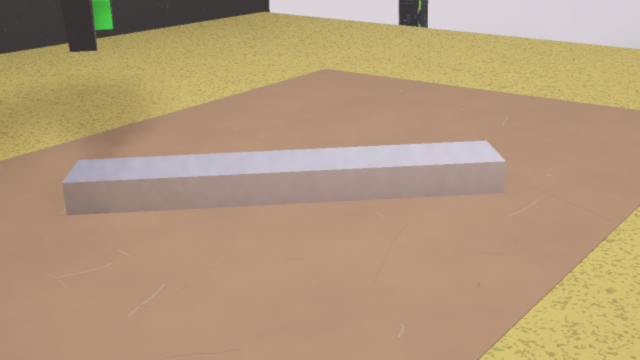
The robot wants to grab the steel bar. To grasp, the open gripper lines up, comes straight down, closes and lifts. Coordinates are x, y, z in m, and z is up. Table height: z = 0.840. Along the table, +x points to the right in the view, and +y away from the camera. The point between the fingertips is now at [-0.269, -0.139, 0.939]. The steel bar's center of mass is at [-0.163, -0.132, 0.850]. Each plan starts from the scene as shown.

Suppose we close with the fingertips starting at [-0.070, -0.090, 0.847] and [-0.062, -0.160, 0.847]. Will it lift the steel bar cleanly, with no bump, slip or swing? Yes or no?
No

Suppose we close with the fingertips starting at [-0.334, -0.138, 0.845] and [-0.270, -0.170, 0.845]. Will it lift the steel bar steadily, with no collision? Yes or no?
No

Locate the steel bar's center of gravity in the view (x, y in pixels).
[287, 176]

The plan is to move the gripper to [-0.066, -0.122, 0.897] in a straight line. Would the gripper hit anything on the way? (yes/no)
no

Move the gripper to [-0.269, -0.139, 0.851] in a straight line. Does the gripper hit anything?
No.

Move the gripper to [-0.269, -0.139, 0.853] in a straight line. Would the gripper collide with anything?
No.
